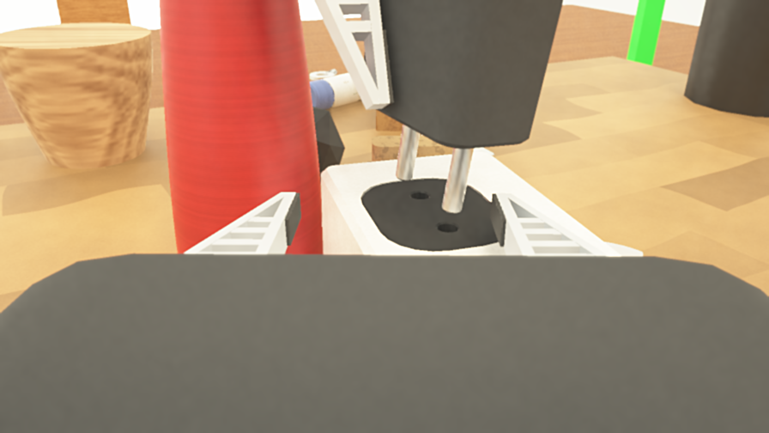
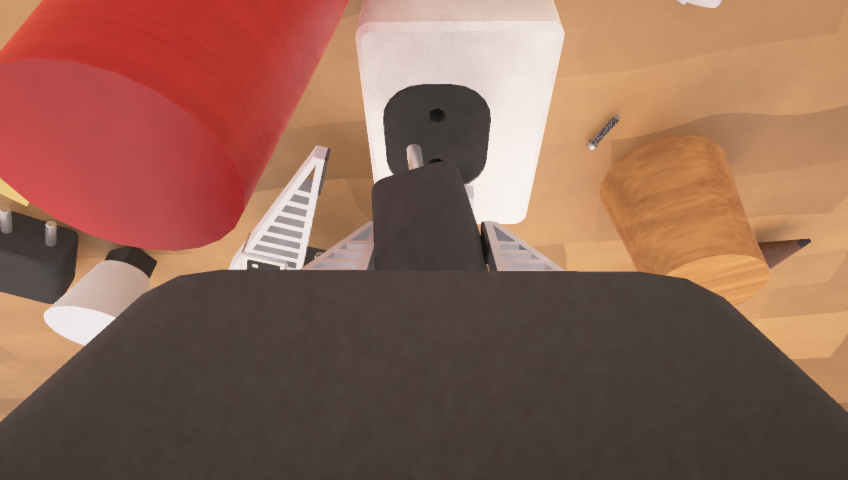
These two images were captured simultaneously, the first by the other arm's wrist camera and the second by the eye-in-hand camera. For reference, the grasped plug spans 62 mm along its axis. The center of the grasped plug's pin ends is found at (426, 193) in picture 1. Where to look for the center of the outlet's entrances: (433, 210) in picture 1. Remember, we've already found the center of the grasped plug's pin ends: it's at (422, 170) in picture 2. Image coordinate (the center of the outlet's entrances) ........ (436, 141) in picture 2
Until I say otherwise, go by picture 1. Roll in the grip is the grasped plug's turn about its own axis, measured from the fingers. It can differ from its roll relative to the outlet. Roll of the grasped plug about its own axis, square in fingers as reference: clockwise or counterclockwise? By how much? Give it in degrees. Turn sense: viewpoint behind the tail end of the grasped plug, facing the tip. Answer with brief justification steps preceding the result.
Across its tip, its midline runs from (419, 194) to (433, 192)
Square in the fingers, that would run from (417, 193) to (434, 193)
So it's rolled about 16° counterclockwise
=> 16° counterclockwise

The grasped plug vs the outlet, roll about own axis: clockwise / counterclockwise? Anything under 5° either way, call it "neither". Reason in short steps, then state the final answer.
Across its tip, its midline runs from (419, 194) to (433, 192)
Matched to the outlet, that would run from (417, 193) to (434, 193)
So it's rolled about 16° counterclockwise
=> counterclockwise

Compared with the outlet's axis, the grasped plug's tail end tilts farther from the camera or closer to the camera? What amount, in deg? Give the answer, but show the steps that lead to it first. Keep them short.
If it were straight, the grasped plug would be seen about 66° from end-on
It's seen about 68° from end-on
Its tail end leans 68 - 66 = 2° farther from the camera, so its tip points closer to the camera
=> 2° farther

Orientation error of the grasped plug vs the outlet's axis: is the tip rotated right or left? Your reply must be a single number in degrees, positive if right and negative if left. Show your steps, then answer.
Tip at (426, 193)
30 mm back along its center line: (449, 65)
If it were straight, that would be at (433, 64)
The difference has a component of 16.3 px right
At about 4.69 px/mm, that's 16.3 / 4.69 = 3.5 mm
Its tail end leans asin(3.5 / 30) = 7° that way, so its tip points left
=> -7

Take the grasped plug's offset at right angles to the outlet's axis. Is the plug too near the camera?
Yes

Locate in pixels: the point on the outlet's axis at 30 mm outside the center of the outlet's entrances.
(440, 91)

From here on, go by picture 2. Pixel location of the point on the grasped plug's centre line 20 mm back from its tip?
(429, 218)

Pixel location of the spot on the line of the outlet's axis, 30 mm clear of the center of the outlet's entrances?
(436, 210)

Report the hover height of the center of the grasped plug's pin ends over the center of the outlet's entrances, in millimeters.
7.5

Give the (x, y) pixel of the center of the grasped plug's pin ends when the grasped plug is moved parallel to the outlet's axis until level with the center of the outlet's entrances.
(423, 155)

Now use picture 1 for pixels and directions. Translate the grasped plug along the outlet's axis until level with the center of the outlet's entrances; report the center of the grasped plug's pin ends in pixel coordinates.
(424, 221)
